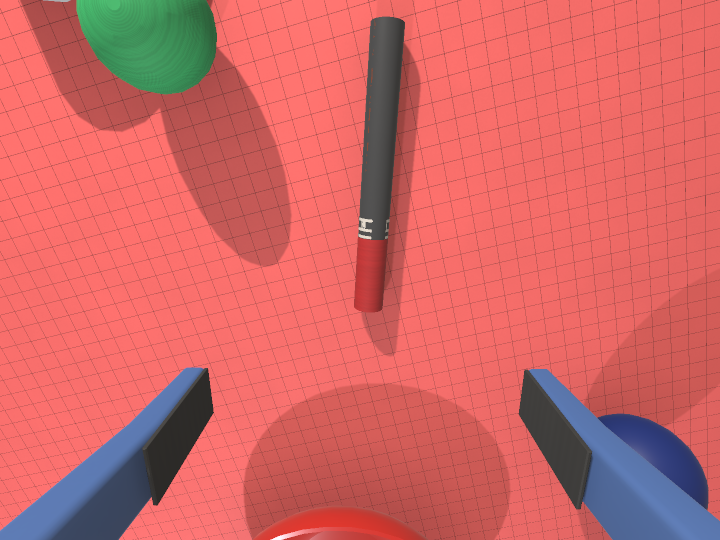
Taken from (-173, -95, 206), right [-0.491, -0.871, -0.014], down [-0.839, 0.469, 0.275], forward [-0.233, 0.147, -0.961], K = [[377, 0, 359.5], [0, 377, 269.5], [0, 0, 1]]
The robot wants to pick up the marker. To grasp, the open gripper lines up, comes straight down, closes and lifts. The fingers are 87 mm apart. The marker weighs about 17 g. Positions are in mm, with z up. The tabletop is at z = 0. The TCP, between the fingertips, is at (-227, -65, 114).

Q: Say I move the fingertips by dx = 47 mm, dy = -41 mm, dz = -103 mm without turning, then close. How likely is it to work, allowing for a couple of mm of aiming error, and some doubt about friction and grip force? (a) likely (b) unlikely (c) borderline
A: c
